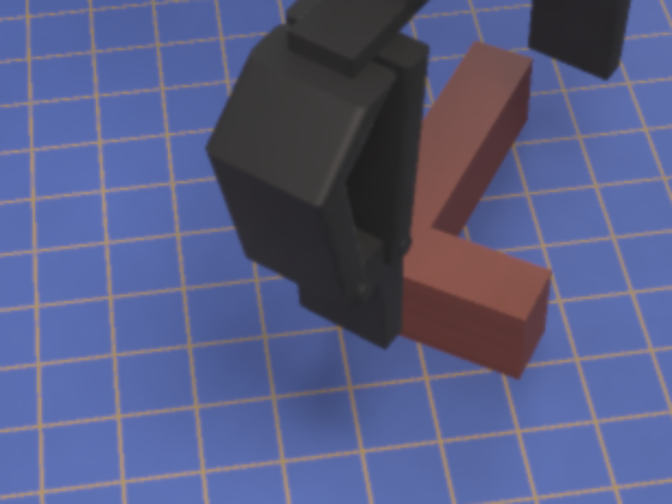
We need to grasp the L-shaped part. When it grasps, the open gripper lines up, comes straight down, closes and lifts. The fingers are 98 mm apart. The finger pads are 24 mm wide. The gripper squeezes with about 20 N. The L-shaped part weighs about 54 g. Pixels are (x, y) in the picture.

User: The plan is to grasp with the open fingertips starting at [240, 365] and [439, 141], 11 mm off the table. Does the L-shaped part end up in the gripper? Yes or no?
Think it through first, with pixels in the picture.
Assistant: Way in: a finger hits the L-shaped part at [433, 104].
Answer: No
